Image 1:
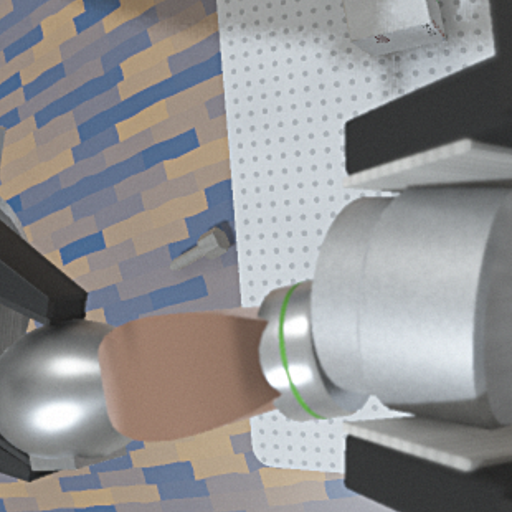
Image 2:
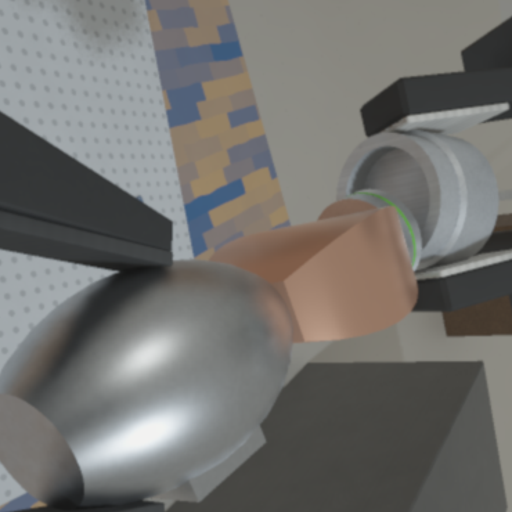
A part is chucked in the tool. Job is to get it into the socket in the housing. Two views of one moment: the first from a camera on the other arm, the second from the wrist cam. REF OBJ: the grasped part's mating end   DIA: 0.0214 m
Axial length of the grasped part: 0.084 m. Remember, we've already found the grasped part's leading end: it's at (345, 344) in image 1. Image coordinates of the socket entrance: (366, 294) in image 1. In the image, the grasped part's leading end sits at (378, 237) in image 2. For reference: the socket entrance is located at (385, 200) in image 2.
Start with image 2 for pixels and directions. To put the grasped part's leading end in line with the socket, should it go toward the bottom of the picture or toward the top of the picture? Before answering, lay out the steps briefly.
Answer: Leading end at (378, 237), socket at (385, 200)
Gap along the axis ≈ 3.5 mm
Pushed straight in, it lands at (388, 237)
Its miss has a component of 36.6 px toward the bottom of the picture
Scale that way ≈ 4.65 px/mm
Offset = 36.6 / 4.65 = 7.9 mm
Answer: Up
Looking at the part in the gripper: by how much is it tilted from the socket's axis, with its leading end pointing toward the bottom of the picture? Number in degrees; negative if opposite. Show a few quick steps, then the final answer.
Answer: Leading end at (378, 237)
50 mm back along its center line: (227, 332)
If it were straight, that would be at (180, 246)
The difference has a component of 85.0 px toward the bottom of the picture
At about 6.51 px/mm, that's 85.0 / 6.51 = 13.1 mm
Its tail end leans asin(13.1 / 50) = 15° that way, so its leading end points toward the top of the picture
Answer: -15
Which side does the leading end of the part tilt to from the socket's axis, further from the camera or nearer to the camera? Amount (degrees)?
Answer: 8 degrees further
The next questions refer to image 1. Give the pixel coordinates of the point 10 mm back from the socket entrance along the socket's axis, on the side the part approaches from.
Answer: (310, 288)
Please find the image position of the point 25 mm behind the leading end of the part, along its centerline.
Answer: (215, 367)
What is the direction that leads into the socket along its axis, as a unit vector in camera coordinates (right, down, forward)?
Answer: [0.73, 0.10, -0.67]
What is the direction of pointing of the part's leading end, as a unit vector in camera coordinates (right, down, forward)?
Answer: [0.78, -0.18, -0.60]
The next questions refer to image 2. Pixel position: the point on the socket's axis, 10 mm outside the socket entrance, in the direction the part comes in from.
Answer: (356, 199)
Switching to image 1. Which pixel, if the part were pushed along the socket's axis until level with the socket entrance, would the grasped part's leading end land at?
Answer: (365, 347)
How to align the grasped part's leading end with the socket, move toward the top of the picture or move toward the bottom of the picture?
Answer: Up
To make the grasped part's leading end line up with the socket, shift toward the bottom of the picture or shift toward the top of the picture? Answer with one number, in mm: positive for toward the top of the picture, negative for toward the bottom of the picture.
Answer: 7.7
